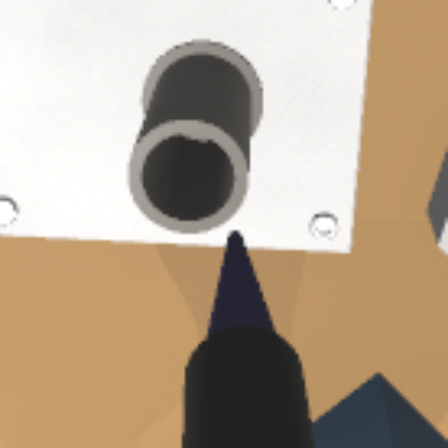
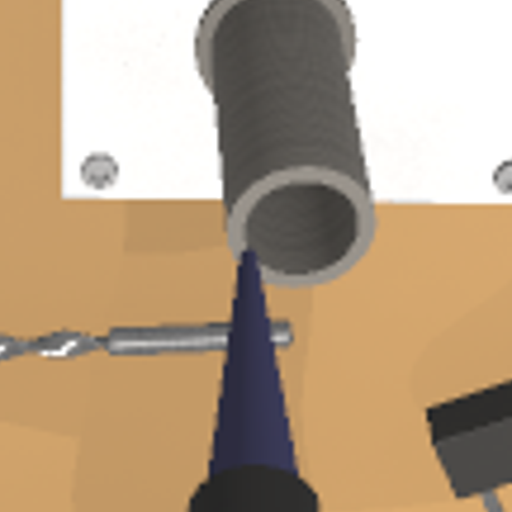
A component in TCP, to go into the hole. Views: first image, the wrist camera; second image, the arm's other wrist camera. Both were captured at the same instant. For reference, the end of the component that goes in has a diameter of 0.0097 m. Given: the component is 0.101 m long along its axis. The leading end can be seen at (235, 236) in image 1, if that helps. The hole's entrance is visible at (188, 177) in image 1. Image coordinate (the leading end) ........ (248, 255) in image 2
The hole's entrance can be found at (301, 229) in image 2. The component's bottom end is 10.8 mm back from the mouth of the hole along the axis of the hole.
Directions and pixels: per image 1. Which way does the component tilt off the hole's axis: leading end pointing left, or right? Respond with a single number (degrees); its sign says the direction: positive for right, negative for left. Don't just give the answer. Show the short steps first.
Leading end at (235, 236)
50 mm back along its center line: (247, 431)
If it were straight, that would be at (221, 433)
The difference has a component of 26.0 px right
At about 10.11 px/mm, that's 26.0 / 10.11 = 2.6 mm
Its back end leans asin(2.6 / 50) = 3° that way, so its leading end points left
Answer: -3

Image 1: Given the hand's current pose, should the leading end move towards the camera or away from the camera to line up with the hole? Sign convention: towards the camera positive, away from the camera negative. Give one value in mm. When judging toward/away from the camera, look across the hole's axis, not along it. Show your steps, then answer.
Image 1: leading end at (235, 236), hole at (188, 177)
Image 2: leading end at (248, 255), hole at (301, 229)
Let g be the gap along the axis, d the offset away from image 1's camera, and s the offset to the right in image 1
s ≈ 7.7 mm
In image 1 it looks 6.8 mm out along the axis: 0.35 g + 0.94 d - 0.06 s = 6.8
In image 2 it looks 1.9 mm out along the axis: 0.61 g - 0.76 d - 0.23 s = 1.9
Solving: g = 10.7 mm, d = 3.7 mm
Answer: +3.7
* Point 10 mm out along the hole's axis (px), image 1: (183, 202)
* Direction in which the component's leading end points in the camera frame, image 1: [-0.05, -0.37, 0.93]
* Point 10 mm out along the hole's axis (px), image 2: (308, 282)
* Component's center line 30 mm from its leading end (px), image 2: (252, 442)
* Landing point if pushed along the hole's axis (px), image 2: (242, 197)
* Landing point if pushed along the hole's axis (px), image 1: (237, 208)
